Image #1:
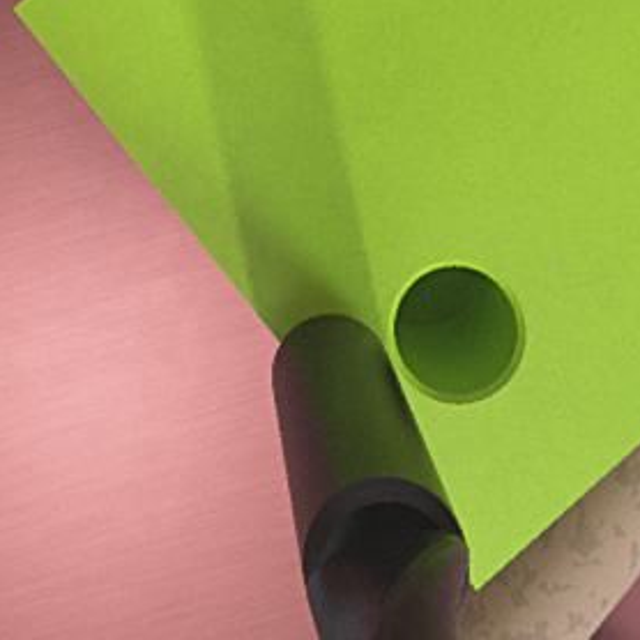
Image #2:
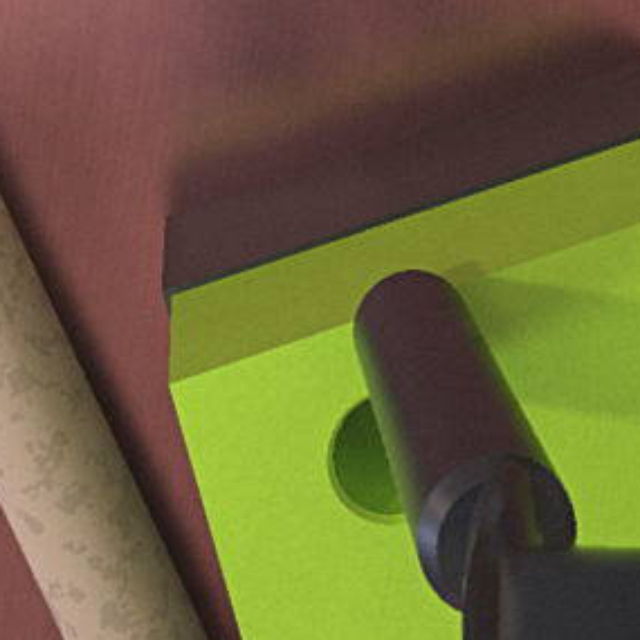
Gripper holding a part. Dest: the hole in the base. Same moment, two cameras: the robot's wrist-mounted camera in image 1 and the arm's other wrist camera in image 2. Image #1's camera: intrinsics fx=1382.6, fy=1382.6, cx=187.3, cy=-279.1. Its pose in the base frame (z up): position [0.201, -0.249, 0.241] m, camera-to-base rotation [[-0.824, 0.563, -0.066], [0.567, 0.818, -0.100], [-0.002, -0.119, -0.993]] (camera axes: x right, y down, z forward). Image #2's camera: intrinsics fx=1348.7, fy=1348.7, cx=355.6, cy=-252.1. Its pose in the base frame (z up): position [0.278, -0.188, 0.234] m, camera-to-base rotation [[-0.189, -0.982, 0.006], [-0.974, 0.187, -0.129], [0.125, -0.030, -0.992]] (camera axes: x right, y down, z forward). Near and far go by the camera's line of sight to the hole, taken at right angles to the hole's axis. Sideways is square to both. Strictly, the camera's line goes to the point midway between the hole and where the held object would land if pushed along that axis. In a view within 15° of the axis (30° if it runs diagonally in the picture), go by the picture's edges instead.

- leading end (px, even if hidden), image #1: (330, 372)
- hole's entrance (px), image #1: (457, 332)
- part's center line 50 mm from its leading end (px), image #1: (405, 631)
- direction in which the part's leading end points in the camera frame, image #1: [0.00, 0.12, 0.99]
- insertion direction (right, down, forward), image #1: [0.00, 0.12, 0.99]
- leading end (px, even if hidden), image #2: (409, 324)
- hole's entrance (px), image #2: (394, 456)
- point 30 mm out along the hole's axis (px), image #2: (449, 632)
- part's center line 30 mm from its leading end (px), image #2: (468, 465)
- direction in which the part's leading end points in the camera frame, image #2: [-0.12, 0.03, 0.99]
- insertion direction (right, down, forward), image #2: [-0.13, 0.03, 0.99]
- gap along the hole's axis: 0.2 mm
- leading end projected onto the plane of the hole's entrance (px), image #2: (409, 324)
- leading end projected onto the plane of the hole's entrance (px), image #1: (330, 372)
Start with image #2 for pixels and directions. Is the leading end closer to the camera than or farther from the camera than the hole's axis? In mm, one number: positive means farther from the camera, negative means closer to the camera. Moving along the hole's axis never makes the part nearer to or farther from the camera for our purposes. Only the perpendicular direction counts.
-12.3
